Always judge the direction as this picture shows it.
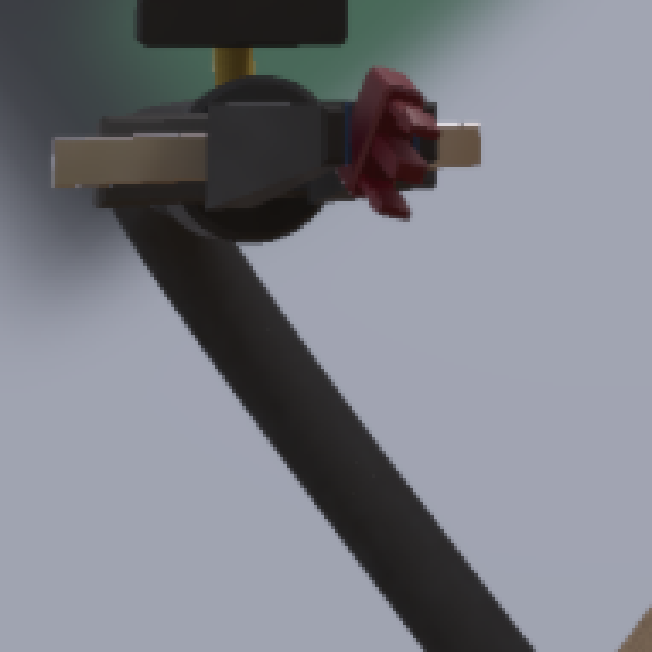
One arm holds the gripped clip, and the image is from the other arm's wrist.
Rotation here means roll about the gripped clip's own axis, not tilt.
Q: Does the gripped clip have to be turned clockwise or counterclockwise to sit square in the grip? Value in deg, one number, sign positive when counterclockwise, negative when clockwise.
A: 16
